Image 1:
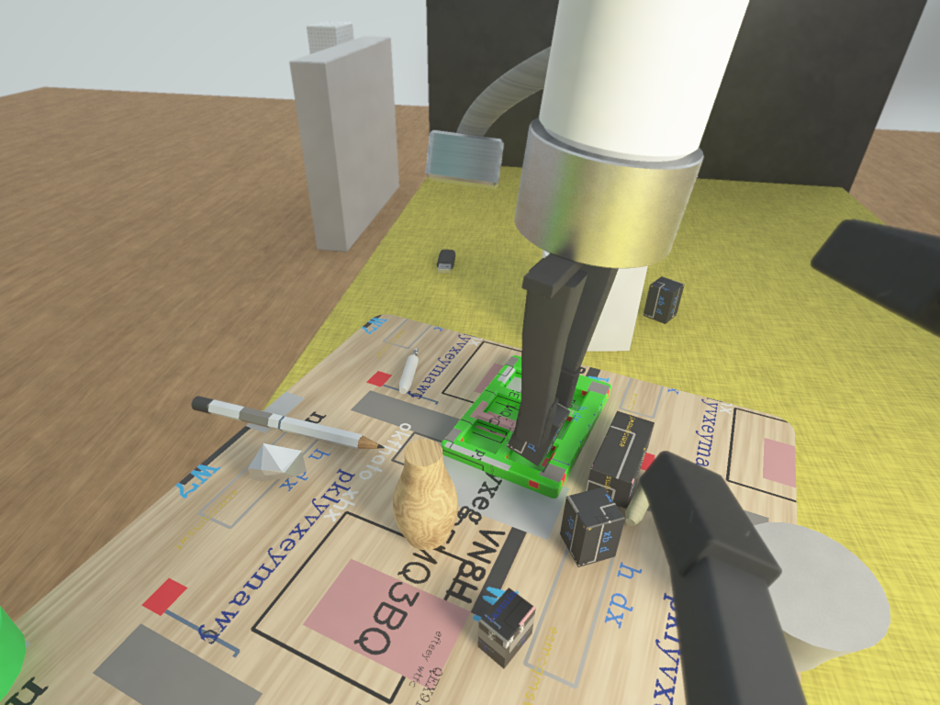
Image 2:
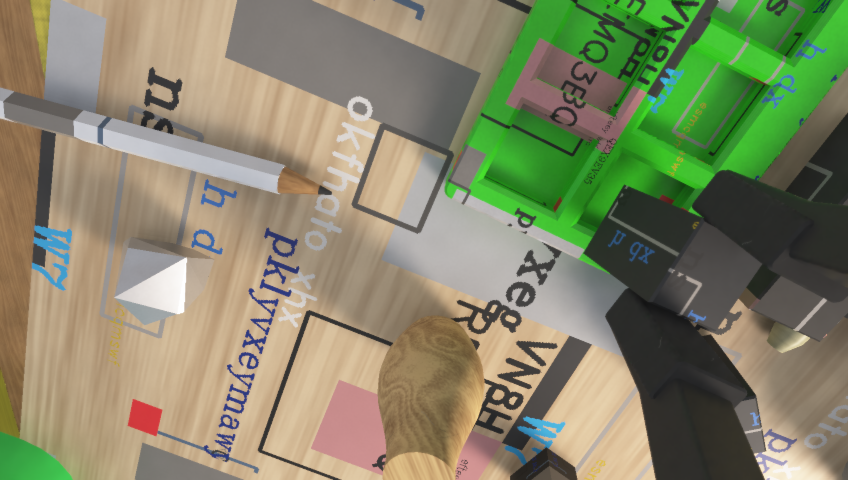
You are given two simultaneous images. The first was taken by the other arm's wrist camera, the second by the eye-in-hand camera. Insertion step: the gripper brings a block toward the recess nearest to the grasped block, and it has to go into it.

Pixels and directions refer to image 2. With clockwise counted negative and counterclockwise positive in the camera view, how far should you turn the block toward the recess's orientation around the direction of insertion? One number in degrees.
+2°

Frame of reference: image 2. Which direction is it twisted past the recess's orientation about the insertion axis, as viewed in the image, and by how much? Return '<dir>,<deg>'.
clockwise,2

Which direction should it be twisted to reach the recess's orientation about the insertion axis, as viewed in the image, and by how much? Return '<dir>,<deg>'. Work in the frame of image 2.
counterclockwise,2

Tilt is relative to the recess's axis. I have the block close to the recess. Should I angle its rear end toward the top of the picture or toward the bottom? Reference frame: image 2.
Bottom

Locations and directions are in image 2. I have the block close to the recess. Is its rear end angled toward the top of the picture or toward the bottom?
Top

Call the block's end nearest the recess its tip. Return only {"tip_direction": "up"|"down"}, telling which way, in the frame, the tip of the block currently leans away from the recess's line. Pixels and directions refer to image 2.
{"tip_direction": "down"}

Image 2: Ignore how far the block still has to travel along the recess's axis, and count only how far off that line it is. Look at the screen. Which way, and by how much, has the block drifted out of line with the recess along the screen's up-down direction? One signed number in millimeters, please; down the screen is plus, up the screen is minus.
+5.1 mm

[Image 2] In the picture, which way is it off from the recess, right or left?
left

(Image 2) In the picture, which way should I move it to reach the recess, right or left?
right

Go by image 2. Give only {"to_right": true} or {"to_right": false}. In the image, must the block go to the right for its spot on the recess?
{"to_right": true}

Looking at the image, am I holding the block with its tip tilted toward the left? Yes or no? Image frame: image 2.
Yes

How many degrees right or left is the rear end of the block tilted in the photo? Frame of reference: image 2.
17° right.

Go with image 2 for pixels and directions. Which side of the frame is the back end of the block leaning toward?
Right
